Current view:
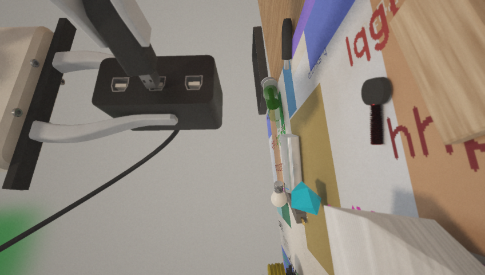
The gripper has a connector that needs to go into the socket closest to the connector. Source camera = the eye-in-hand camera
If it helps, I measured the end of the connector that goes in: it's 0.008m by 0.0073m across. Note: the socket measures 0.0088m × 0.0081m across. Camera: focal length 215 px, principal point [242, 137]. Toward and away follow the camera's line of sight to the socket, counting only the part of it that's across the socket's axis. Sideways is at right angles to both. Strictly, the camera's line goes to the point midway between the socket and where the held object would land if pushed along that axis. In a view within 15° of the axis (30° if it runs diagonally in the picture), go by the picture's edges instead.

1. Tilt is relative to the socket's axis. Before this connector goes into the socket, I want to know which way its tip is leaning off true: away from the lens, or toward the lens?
Toward the lens

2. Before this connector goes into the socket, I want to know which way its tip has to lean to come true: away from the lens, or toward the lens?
Away from the lens

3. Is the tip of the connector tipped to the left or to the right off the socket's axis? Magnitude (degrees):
Left, 6 degrees

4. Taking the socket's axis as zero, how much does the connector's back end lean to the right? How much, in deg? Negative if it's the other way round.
6

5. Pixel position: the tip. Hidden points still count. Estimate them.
[152, 83]

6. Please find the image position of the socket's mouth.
[156, 83]

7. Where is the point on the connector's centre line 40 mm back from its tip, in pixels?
[111, 12]

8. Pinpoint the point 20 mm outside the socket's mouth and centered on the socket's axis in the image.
[139, 60]

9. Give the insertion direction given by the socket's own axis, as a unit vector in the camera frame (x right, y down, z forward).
[0.03, 0.32, 0.95]

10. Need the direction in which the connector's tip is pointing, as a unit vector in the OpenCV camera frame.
[0.06, 0.51, 0.86]

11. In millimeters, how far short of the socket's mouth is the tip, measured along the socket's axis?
1 mm

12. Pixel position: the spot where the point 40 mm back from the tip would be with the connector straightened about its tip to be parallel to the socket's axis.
[108, 27]

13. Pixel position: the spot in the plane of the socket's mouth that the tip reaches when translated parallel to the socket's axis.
[153, 85]
